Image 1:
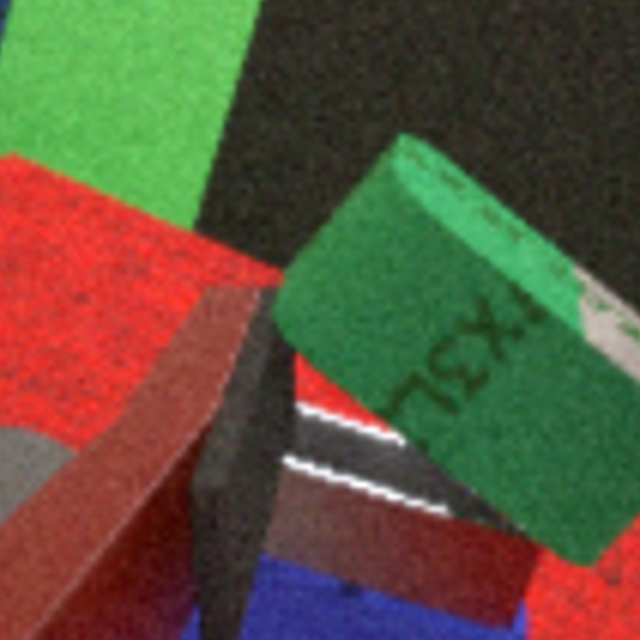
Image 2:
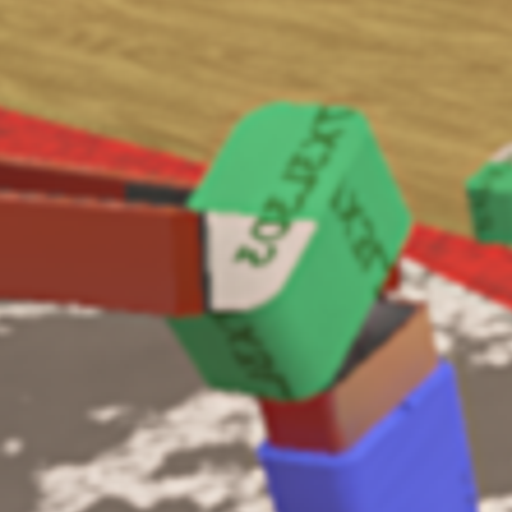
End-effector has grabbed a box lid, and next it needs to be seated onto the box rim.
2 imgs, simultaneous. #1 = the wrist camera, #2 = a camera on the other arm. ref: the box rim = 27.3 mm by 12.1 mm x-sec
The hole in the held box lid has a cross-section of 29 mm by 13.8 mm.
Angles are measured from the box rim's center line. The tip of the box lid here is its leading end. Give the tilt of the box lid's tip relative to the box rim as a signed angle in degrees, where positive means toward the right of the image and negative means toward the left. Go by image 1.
-21°
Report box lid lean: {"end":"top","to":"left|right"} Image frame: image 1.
{"end":"top","to":"right"}
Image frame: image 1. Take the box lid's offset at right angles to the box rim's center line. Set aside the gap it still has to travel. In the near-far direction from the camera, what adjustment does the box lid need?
Move it farther from the camera.
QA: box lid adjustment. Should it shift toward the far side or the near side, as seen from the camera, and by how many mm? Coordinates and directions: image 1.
Far side, 2.2 mm
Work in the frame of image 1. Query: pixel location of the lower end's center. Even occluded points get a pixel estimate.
(435, 417)
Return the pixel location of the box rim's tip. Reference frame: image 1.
(396, 466)
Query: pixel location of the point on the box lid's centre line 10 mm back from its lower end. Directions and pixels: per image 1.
(512, 330)
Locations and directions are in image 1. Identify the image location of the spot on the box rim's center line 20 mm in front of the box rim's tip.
(471, 255)
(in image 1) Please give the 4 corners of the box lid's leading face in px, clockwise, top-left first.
(288, 257), (582, 489), (596, 590), (263, 332)
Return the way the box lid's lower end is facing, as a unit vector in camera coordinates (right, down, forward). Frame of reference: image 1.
[-0.64, 0.73, 0.24]
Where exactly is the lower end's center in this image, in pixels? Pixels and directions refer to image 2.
(309, 297)
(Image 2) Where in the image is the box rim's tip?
(342, 341)
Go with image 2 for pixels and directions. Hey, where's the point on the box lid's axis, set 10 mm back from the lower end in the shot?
(277, 237)
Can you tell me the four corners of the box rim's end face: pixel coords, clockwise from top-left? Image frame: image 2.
(245, 384), (355, 292), (433, 301), (327, 394)
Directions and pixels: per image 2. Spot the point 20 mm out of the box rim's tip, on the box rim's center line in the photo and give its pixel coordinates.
(307, 189)
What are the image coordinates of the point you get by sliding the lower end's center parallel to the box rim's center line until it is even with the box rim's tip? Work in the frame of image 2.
(320, 344)
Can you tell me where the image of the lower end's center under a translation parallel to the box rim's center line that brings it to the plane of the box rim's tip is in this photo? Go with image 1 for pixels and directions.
(412, 483)
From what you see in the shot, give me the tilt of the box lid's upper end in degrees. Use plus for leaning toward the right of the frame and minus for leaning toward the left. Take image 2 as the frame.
-12°
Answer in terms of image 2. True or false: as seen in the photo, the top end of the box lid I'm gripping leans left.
True
